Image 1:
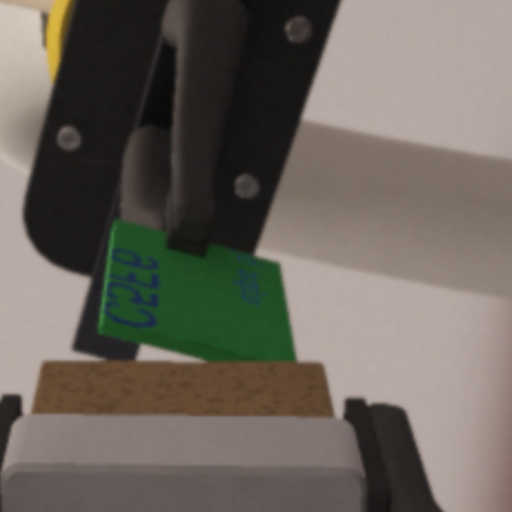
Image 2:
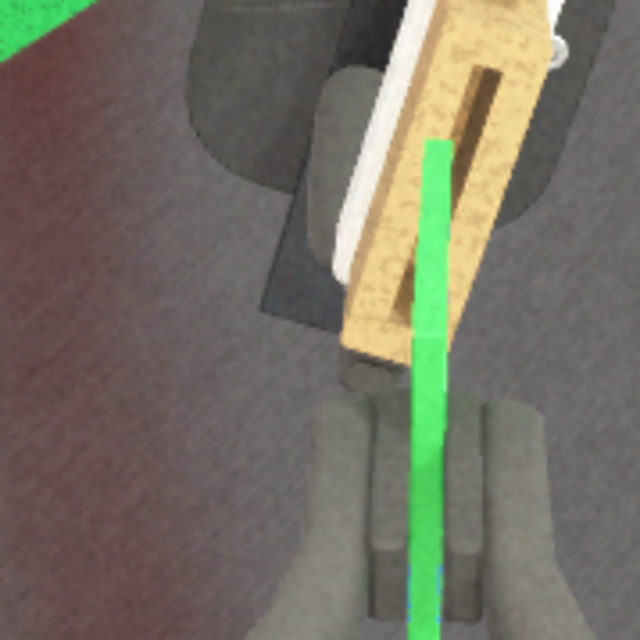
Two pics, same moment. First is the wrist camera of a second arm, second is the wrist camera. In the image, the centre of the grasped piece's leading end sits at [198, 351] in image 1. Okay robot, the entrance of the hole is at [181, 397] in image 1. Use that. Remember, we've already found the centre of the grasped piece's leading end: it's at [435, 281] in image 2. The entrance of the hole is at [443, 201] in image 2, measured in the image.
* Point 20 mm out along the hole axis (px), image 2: [441, 311]
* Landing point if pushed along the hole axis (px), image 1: [199, 397]
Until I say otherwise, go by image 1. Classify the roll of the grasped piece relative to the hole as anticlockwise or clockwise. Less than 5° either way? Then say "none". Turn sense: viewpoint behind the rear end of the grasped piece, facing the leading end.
Anticlockwise
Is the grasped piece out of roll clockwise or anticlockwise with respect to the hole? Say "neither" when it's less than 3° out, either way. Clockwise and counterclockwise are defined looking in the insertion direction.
Anticlockwise
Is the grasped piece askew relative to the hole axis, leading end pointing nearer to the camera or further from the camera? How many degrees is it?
0°
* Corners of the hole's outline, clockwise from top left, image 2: [474, 63], [503, 71], [414, 331], [386, 323]
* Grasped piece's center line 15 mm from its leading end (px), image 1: [197, 297]
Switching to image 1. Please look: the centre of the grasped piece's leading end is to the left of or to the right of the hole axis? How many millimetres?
2.0 mm right
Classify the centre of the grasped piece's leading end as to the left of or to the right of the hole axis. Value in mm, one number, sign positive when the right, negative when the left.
2.0
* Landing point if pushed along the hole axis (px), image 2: [436, 222]
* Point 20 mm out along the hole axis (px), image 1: [181, 318]
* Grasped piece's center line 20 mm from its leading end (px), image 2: [429, 409]
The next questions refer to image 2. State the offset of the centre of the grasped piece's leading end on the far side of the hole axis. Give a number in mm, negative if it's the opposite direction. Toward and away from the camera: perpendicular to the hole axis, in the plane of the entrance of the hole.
1.9
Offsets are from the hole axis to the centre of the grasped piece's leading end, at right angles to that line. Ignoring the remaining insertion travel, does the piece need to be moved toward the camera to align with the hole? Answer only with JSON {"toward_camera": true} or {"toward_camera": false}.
{"toward_camera": true}
